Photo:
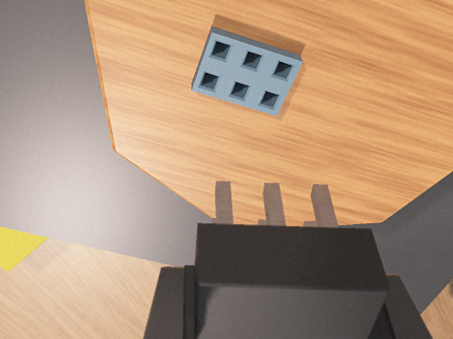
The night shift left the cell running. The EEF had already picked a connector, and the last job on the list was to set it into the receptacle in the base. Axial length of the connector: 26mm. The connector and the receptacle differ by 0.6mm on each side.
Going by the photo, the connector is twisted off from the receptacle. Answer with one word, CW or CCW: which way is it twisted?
CCW
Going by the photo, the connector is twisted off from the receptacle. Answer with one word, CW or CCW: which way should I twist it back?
CW
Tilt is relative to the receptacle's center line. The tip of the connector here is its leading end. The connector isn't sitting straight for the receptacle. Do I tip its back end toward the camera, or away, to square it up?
Toward
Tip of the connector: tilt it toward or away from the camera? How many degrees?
Away, 2.3°
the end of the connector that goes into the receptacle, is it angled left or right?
right
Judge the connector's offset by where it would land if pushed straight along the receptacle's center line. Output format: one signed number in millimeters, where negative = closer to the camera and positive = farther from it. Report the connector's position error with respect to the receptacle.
-3
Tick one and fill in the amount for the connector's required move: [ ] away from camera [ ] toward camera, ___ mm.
Away from camera, 3 mm
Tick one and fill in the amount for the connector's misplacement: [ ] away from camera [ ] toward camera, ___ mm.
Toward camera, 3 mm
